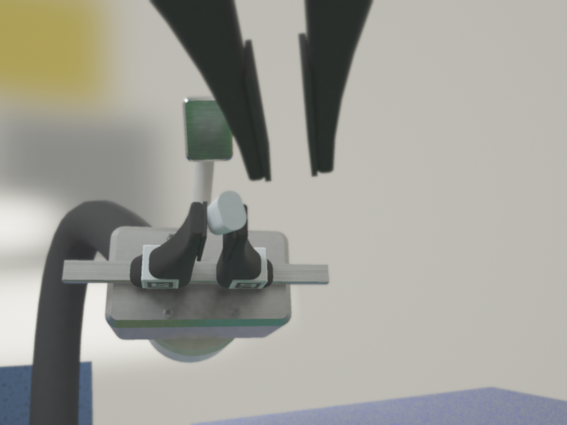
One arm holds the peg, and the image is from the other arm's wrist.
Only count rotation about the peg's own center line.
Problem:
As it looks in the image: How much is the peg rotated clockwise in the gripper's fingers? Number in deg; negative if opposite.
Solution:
-18
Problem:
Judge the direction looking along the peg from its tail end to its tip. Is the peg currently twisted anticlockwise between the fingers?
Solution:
no
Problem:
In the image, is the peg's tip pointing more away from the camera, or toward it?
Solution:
toward
